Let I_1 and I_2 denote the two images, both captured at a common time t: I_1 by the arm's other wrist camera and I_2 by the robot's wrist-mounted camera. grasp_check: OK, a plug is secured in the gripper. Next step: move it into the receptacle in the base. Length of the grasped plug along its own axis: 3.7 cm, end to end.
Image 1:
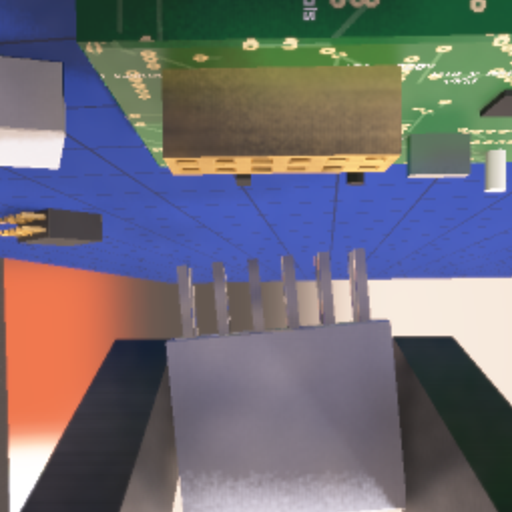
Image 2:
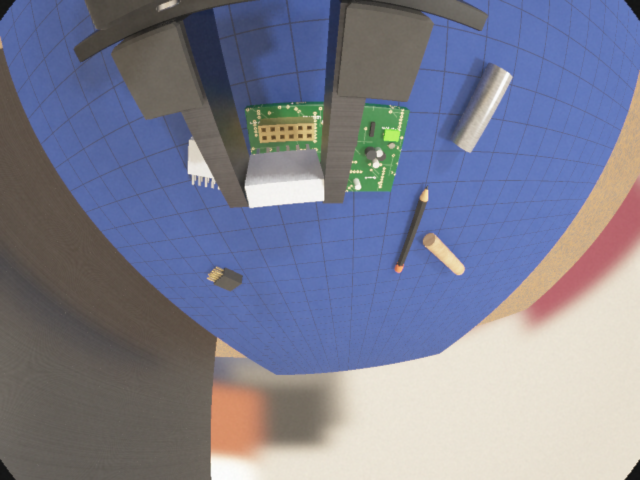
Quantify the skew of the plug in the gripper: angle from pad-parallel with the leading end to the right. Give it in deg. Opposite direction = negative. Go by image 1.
-5
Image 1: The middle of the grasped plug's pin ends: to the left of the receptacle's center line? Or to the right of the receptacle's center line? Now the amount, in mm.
Left, 2 mm
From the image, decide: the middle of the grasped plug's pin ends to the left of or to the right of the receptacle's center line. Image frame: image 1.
Left
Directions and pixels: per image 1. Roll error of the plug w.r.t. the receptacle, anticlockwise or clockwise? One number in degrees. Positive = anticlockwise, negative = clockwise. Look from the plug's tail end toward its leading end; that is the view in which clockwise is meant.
0
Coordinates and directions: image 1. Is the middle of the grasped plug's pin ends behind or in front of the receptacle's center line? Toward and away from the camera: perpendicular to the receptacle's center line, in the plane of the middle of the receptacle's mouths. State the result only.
Behind
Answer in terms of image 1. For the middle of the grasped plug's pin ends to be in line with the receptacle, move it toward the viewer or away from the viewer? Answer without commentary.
Toward
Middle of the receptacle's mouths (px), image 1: (279, 165)
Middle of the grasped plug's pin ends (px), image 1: (269, 259)
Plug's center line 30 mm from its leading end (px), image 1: (288, 459)
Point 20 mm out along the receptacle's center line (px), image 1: (281, 309)
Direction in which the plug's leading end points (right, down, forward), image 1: [-0.09, -1.00, -0.03]
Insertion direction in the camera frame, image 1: [-0.01, -1.00, -0.05]
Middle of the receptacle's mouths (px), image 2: (286, 132)
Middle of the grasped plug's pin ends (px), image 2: (283, 151)
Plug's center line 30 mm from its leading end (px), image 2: (284, 183)
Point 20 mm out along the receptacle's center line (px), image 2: (284, 149)
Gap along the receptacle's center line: 13 mm
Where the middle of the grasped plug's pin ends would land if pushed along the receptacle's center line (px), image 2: (284, 141)
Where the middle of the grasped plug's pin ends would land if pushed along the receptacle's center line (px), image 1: (268, 173)
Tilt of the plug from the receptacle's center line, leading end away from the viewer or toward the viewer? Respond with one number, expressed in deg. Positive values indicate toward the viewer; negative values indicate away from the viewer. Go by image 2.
-2
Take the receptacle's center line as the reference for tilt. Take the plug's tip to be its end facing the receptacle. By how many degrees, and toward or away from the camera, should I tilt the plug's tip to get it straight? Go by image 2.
2 degrees, toward the camera.
